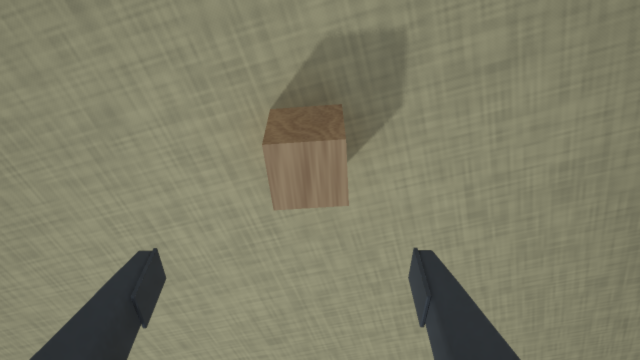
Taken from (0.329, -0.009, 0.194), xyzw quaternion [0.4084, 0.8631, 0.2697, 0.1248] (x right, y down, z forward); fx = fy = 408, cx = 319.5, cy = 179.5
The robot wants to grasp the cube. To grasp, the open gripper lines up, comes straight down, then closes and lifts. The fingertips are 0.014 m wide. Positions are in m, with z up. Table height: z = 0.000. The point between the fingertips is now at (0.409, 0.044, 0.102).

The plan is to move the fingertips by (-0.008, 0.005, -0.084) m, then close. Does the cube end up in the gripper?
Yes.

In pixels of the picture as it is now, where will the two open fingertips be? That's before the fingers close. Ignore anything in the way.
(233, 130) and (396, 130)
